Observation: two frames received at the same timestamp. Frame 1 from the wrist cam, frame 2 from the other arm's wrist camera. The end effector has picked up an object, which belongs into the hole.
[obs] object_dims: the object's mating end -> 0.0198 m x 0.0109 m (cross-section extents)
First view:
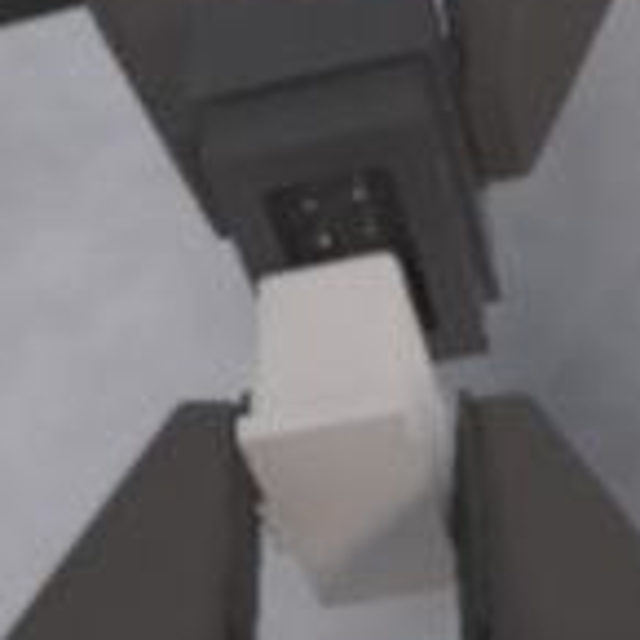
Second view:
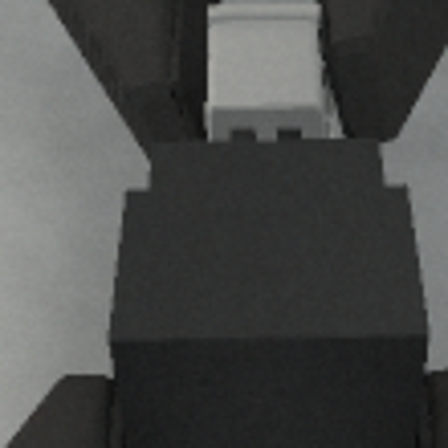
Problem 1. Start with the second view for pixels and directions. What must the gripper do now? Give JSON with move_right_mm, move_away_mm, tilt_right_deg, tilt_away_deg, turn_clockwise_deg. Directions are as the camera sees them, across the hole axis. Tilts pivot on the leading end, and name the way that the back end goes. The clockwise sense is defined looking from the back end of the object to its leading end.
{"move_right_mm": 0.0, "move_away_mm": 0.0, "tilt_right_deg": 0, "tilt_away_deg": 0, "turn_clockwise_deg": 0}
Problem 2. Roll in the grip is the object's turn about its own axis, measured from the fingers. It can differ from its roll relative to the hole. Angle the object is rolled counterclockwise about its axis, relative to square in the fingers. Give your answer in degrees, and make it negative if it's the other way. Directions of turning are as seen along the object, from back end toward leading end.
+14
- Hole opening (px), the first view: x=354, y=265
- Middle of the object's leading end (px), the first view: x=356, y=351
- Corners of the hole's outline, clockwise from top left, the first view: x=258, y=191, x=389, y=163, x=441, y=332, x=323, y=355
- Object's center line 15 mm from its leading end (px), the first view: x=358, y=499
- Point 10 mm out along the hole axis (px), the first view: x=355, y=349
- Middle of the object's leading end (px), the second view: x=266, y=190
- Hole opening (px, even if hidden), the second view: x=267, y=263
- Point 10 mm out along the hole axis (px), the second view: x=266, y=192
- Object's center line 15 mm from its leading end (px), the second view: x=265, y=100
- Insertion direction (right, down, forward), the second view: [0.00, 0.62, -0.79]
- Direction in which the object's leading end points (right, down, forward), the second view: [0.00, 0.62, -0.79]
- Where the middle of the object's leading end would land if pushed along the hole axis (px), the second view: x=267, y=263
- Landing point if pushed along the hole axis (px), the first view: x=354, y=265
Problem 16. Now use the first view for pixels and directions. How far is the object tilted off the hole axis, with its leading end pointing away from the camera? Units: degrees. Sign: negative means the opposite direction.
0
